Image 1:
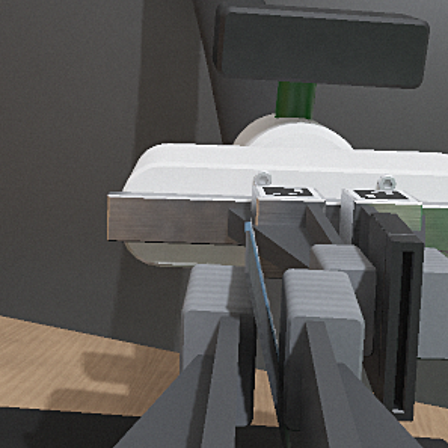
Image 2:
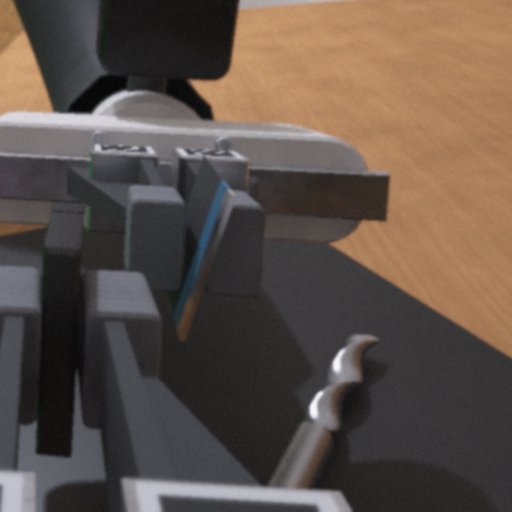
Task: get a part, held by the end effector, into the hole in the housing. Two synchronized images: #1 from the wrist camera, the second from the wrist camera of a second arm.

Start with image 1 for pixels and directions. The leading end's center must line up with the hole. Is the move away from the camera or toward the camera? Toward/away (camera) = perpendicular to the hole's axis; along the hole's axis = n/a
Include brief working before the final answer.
Image 1: leading end at (264, 293), hole at (403, 332)
Image 2: leading end at (207, 269), hole at (64, 291)
Let g be the gap along the axis, d the offset away from image 1's camera, and s the offset to the right in image 1
s ≈ -19.6 mm
In image 1 it looks -15.1 mm out along the axis: 0.39 g + 0.91 d + 0.17 s = -15.1
In image 2 it looks 6.5 mm out along the axis: 0.36 g - 0.89 d + 0.26 s = 6.5
Solving: g = 0.1 mm, d = -13.0 mm
So: Away
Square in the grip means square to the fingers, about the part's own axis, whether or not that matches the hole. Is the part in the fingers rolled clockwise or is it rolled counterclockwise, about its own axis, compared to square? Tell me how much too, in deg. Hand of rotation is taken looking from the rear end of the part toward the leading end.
Counterclockwise, 14 degrees
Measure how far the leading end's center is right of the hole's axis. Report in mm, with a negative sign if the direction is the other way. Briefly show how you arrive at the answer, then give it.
Leading end at (264, 293), hole at (403, 332)
Gap along the axis ≈ 0.2 mm
Pushed straight in, it lands at (264, 292)
Its miss has a component of 119.7 px left
Scale that way ≈ 6.12 px/mm
Offset = 119.7 / 6.12 = 19.6 mm
So: -19.6
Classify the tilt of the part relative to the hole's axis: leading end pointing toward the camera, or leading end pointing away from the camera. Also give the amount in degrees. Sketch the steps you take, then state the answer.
If it were straight, the part would be seen about 18° from end-on
It's seen about 18° from end-on
Its rear end leans 18 - 18 = 0°
So: 0 degrees
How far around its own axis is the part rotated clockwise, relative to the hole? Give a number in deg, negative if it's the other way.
-14
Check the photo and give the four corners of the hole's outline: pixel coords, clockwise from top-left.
(403, 252), (412, 253), (402, 410), (393, 410)
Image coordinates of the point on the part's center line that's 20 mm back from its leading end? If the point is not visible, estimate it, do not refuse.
(267, 337)
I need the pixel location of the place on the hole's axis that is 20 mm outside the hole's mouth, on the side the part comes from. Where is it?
(431, 384)
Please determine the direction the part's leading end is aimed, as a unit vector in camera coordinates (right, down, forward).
[0.06, -0.09, 0.99]
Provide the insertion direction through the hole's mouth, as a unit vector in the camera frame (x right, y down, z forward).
[0.06, -0.09, 0.99]
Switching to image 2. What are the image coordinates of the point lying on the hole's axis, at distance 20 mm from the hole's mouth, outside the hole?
(69, 252)
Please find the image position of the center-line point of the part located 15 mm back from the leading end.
(195, 241)
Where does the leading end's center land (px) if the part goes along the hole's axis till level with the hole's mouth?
(207, 269)
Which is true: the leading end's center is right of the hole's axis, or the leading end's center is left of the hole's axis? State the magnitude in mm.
Right, 23.5 mm
